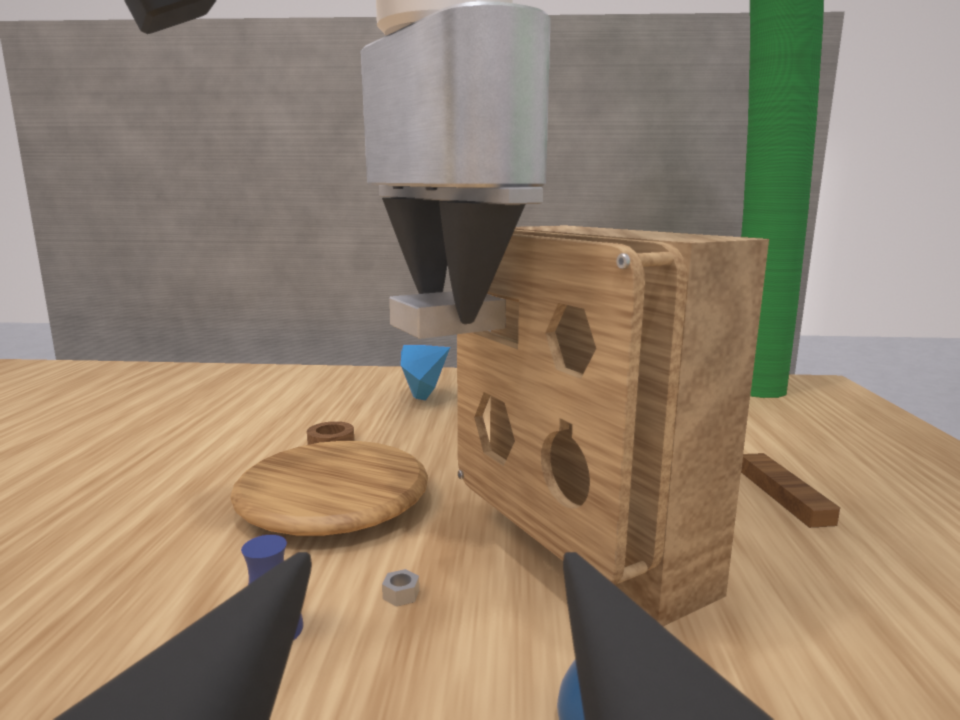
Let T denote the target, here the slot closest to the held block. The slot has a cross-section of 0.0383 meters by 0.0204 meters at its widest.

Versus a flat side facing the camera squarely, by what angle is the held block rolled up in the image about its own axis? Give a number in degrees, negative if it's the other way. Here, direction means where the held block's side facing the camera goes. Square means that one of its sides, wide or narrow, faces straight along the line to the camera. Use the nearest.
-12.8
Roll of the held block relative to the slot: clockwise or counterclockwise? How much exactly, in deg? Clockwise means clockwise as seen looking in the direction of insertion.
1.1° clockwise
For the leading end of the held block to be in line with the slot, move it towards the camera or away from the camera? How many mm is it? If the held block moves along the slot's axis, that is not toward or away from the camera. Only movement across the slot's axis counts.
2.9 mm away
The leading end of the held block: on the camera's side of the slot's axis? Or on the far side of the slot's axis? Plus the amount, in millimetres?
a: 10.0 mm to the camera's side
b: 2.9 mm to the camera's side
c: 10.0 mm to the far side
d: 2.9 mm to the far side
b
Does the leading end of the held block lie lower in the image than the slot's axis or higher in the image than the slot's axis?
higher
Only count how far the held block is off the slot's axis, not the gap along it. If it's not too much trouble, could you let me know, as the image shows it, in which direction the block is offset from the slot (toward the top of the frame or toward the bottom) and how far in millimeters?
Toward the top of the frame, 4.8 mm
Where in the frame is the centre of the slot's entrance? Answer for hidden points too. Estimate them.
(494, 317)
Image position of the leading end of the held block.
(488, 308)
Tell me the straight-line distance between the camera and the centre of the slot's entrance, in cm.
31.5 cm
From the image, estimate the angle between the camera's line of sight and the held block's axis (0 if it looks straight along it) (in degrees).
58.7
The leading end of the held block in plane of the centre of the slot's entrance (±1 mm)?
no
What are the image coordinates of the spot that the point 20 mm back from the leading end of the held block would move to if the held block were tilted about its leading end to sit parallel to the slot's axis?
(453, 311)
